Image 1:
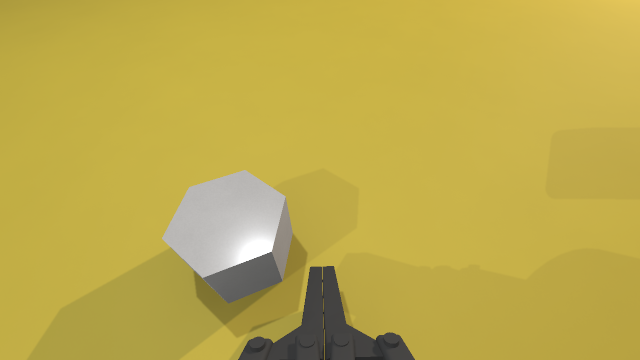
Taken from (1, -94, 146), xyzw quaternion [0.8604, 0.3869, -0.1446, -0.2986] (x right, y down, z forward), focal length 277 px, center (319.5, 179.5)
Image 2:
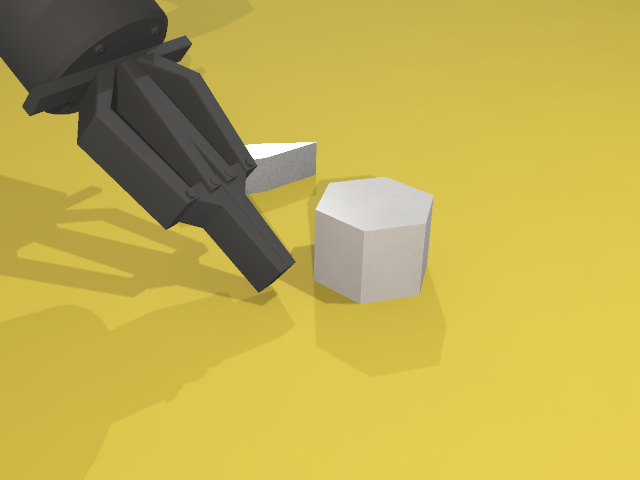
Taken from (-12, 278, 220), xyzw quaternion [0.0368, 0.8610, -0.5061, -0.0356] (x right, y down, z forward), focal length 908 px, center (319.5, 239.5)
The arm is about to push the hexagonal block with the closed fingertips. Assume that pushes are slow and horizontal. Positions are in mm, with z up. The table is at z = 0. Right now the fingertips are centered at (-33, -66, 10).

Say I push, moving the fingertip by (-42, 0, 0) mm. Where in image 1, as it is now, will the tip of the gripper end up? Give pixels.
(272, 227)

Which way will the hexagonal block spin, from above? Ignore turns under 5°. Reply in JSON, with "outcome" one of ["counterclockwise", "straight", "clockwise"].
{"outcome": "counterclockwise"}
